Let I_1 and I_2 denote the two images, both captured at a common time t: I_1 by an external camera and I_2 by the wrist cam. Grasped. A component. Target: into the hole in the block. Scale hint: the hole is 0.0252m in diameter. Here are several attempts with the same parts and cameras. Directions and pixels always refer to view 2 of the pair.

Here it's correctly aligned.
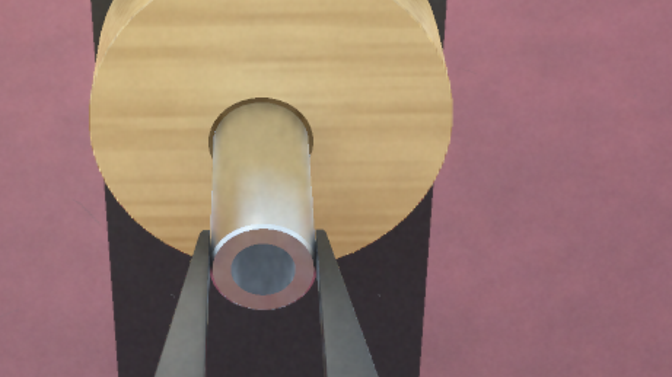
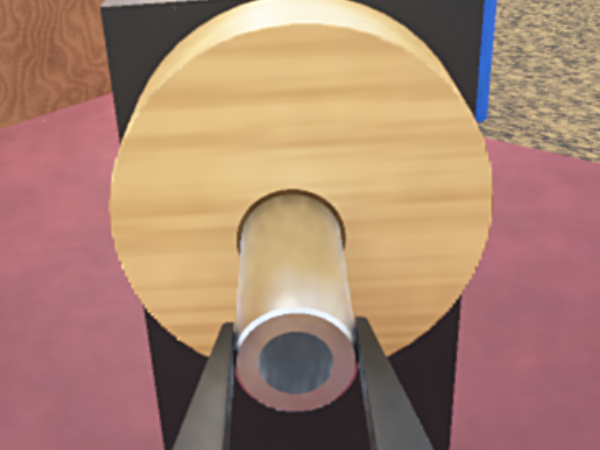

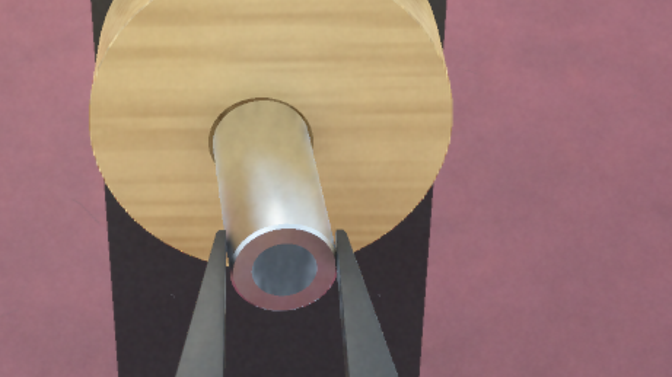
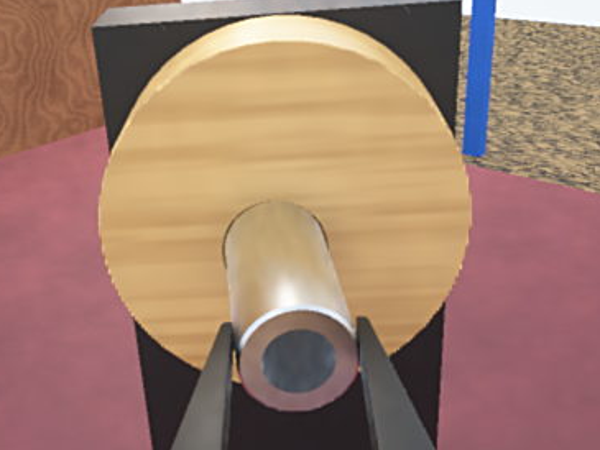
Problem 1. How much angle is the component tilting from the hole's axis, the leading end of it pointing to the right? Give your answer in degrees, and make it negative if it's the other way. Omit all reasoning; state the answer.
-5

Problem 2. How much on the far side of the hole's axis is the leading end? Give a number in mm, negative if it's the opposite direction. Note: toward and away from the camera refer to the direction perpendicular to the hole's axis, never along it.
-3

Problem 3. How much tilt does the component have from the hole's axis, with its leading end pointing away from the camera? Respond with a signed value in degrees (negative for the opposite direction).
0
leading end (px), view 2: [274, 247]

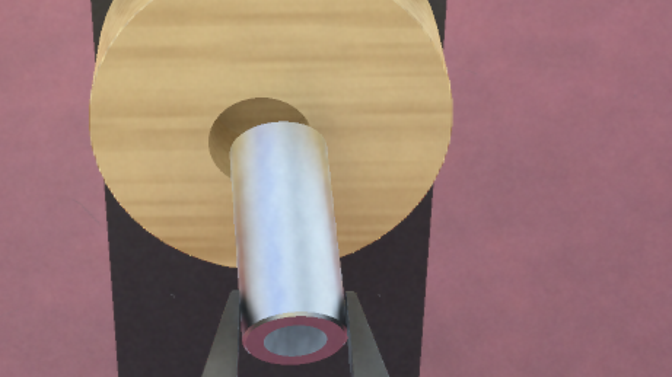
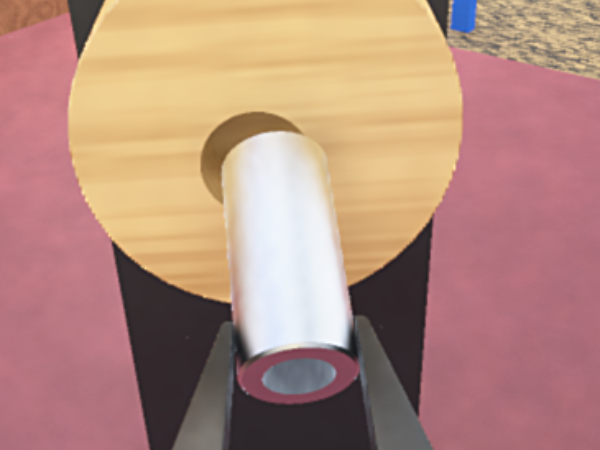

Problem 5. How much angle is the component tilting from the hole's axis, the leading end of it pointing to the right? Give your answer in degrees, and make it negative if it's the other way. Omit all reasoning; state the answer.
-4

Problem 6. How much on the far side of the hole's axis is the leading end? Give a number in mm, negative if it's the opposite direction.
-3

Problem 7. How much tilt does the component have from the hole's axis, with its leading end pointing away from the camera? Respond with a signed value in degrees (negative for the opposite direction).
-22
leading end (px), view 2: [274, 170]
